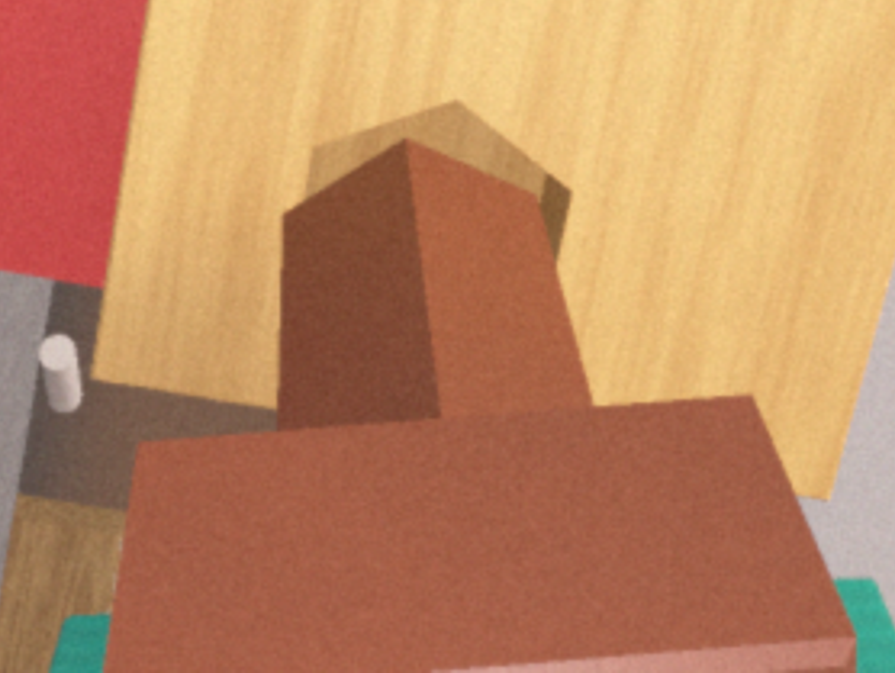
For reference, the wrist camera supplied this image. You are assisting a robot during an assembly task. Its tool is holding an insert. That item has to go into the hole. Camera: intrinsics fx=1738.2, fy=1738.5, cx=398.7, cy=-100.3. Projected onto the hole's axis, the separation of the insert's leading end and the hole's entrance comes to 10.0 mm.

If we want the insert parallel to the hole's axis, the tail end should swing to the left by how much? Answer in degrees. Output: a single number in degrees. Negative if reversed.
+3
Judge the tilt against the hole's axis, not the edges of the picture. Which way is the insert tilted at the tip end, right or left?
Left
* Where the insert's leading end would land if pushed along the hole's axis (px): [412, 222]
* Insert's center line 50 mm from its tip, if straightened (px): [413, 557]
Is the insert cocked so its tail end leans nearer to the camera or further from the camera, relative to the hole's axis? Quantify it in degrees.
Further, 3 degrees
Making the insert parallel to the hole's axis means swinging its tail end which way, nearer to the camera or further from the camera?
Nearer
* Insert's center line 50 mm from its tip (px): [451, 587]
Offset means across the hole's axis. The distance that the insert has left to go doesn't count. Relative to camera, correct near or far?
Far
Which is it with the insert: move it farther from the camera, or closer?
Move it farther from the camera, 1.9 mm.
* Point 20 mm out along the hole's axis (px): [431, 326]
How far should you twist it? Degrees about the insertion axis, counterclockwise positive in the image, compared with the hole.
-14
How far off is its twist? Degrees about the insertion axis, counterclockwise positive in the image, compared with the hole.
+14
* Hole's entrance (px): [429, 239]
